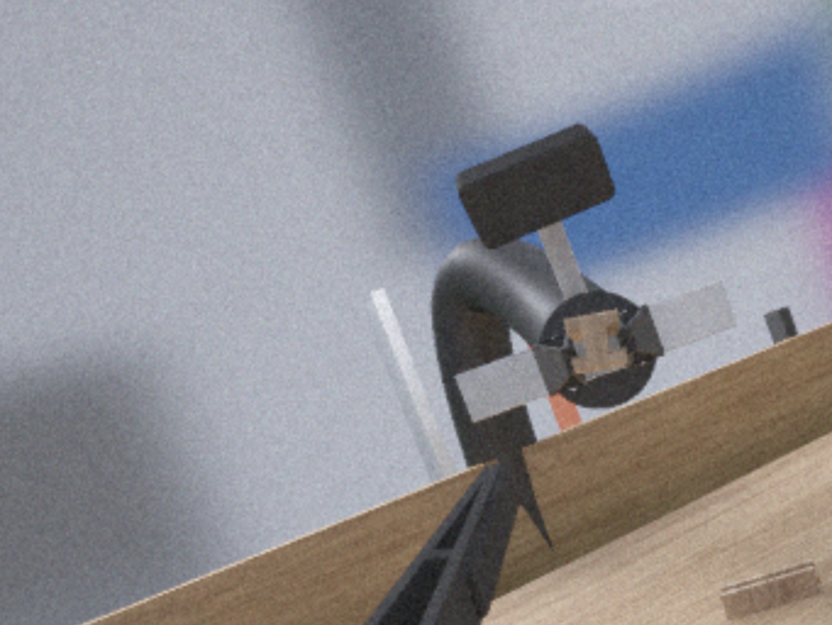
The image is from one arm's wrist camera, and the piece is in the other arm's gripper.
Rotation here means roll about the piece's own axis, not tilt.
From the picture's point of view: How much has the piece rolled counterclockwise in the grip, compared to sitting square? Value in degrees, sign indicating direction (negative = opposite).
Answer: -9
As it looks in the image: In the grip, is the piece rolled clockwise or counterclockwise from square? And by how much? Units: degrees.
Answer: 9° clockwise
